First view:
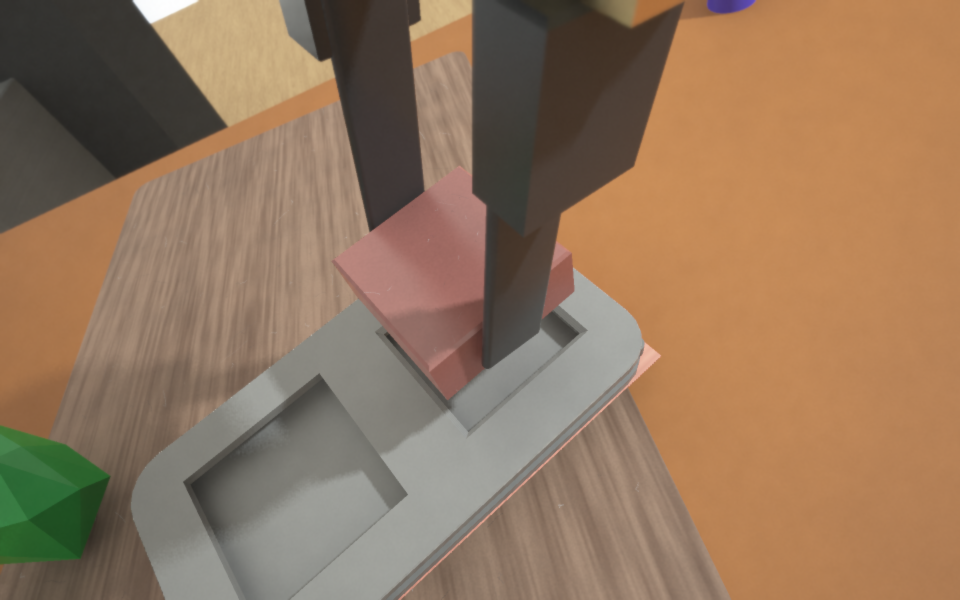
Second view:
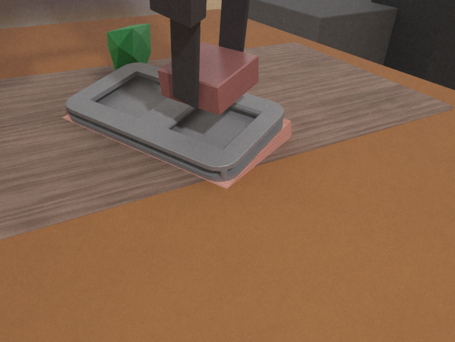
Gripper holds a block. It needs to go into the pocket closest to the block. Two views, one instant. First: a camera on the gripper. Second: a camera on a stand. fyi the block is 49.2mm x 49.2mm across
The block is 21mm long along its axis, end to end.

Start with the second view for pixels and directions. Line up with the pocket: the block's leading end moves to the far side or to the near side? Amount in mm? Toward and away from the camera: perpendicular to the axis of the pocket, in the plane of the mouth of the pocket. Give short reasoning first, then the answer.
The second view: leading end at [210, 89], pocket at [213, 119]
The first view: leading end at [461, 295], pocket at [477, 331]
Let g be the gap along the axis, d the offset away from the second view's camera, and s the offset to the right in the second view
s ≈ -0.2 mm
In the second view it looks 20.7 mm out along the axis: 0.83 g + 0.56 d = 20.7
In the first view it looks -0.2 mm across the axis (right is positive): -0.85 d + 0.52 s = -0.2
Solving: g = 24.9 mm, d = 0.1 mm
=> 0.1 mm to the near side

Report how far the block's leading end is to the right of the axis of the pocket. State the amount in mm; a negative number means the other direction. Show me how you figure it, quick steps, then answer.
Leading end at [210, 89], pocket at [213, 119]
Gap along the axis ≈ 24.8 mm
Pushed straight in, it lands at [213, 119]
Its miss has a component of 0.2 px left
Scale that way ≈ 1.33 px/mm
Offset = 0.2 / 1.33 = 0.2 mm
=> -0.2
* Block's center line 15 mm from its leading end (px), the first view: [450, 268]
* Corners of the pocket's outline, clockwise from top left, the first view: [382, 331], [485, 249], [579, 330], [467, 430]
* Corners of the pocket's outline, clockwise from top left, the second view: [167, 126], [206, 95], [259, 112], [222, 147]
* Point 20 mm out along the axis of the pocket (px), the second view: [211, 95]
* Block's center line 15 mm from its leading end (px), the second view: [209, 70]
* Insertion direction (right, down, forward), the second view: [0.05, 0.75, 0.66]
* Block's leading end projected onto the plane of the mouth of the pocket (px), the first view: [476, 331]
